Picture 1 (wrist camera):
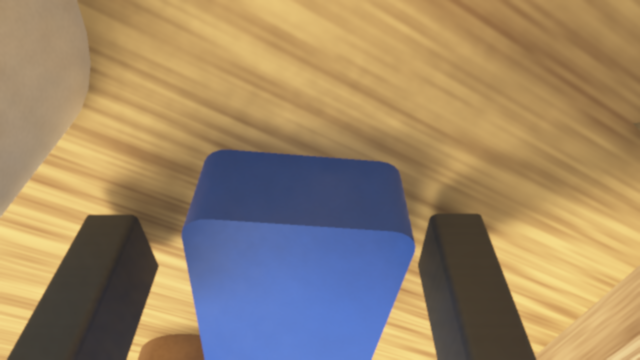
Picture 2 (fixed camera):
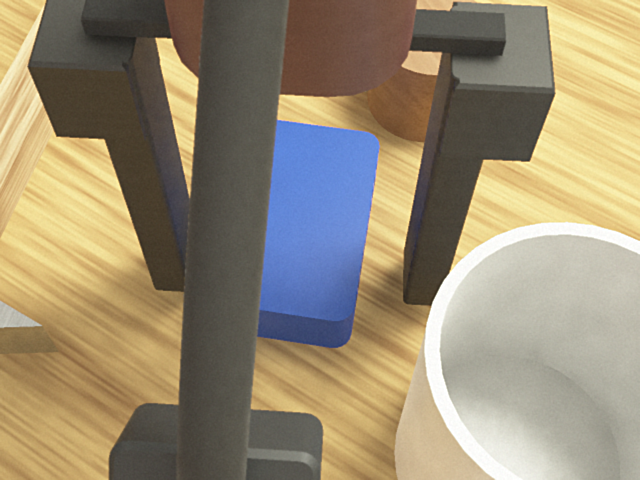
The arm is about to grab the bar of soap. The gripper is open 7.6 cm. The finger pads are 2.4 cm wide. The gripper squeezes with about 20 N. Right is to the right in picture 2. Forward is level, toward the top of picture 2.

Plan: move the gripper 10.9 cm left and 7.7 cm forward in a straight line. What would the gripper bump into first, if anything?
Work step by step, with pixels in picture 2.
Path of the gripper's tip: (298, 269) to (32, 101)
Height above the table: 0.7 cm to 0.7 cm
After 1.6 cm, a finger hits the bar of soap at (366, 228).
Answer: The bar of soap
